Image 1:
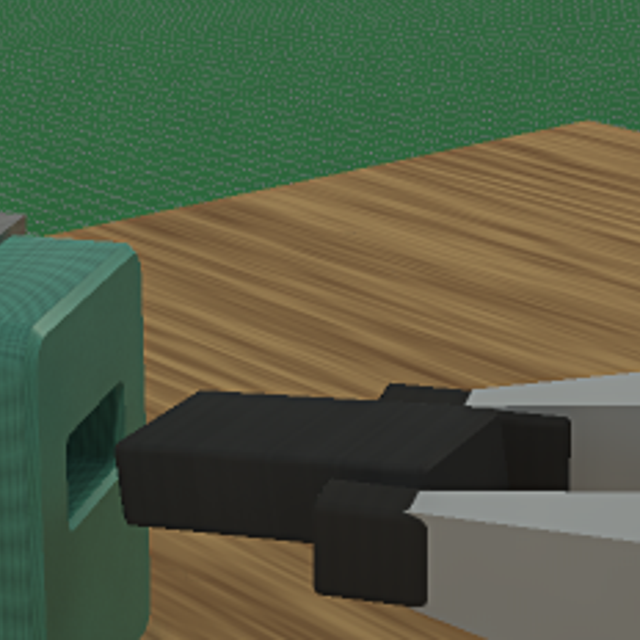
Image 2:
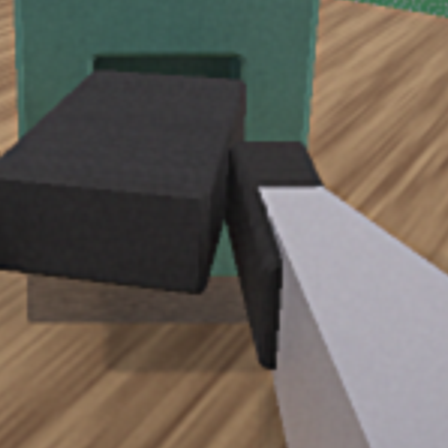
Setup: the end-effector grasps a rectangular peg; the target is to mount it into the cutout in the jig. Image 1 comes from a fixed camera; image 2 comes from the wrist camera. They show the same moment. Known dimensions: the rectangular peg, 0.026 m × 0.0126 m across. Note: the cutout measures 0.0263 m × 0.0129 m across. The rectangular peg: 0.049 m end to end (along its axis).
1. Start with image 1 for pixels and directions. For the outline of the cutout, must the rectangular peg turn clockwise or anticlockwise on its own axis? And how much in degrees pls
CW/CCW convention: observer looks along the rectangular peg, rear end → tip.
0°
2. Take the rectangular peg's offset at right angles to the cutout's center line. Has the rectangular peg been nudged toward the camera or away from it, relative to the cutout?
Toward it
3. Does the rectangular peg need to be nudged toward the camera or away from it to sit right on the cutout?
Away from it
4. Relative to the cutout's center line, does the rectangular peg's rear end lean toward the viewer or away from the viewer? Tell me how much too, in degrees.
15° toward
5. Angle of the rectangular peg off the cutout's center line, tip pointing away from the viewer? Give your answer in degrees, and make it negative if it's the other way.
15
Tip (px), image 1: [160, 455]
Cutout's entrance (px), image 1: [97, 453]
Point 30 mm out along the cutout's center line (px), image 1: [294, 474]
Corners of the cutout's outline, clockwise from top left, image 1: [122, 384], [124, 464], [70, 527], [67, 442]
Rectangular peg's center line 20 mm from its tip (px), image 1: [281, 465]
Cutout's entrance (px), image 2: [166, 92]
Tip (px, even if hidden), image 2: [167, 110]
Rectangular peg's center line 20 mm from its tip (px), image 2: [142, 149]
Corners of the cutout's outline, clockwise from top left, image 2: [92, 58], [242, 58], [238, 126], [92, 126]
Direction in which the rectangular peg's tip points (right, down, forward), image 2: [0.23, -0.20, 0.95]
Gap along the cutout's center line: 10 mm
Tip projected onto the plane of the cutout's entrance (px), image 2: [163, 87]
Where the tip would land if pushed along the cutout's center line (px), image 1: [95, 448]
